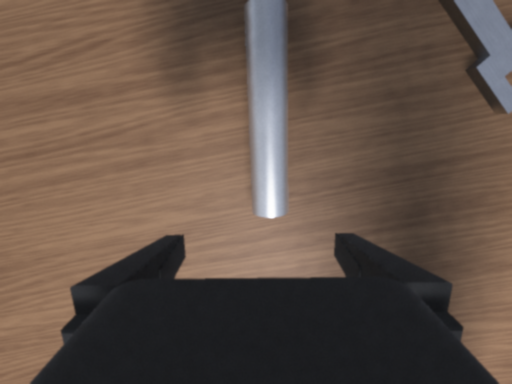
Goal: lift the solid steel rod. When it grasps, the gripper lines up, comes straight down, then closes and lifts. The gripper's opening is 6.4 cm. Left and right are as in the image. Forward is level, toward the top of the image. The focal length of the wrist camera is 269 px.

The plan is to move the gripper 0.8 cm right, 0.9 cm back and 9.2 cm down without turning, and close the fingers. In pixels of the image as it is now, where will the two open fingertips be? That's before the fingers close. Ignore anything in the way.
(227, 203) and (310, 202)

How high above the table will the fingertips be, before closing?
0.8 cm

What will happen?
It swings in the fingers, since they grip too far from its center of mass.

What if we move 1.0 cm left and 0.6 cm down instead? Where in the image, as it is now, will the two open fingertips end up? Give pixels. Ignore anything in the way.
(166, 240) and (308, 238)

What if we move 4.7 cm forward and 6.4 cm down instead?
(207, 130) and (310, 129)
